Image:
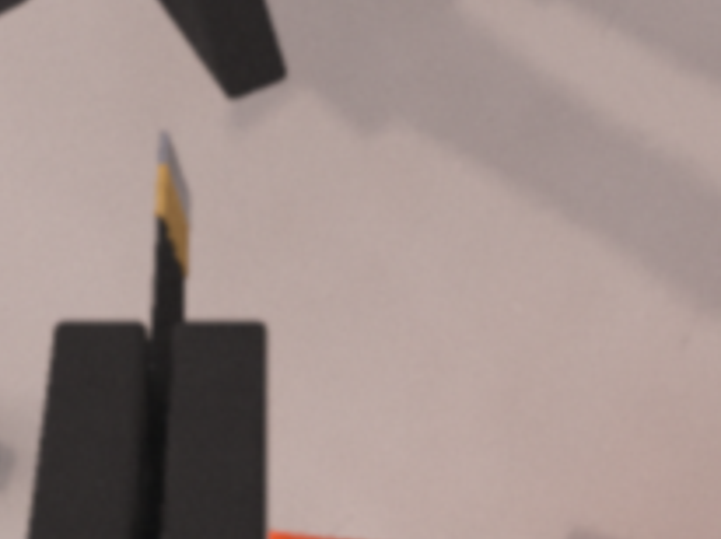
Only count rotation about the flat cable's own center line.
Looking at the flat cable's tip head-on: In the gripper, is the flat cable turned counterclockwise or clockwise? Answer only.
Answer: Clockwise
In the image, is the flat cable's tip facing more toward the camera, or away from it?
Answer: Away
